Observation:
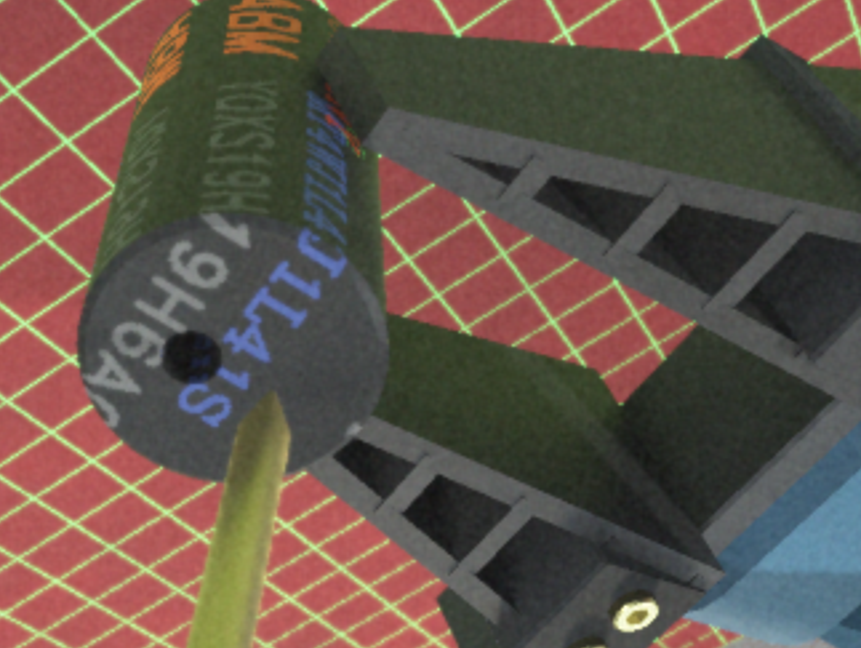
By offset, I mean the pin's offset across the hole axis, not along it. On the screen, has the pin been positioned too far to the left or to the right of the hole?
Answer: It has been positioned too far to the right.
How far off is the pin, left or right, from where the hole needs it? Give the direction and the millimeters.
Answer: 6.3 mm right
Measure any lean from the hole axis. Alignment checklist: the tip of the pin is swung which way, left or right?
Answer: right
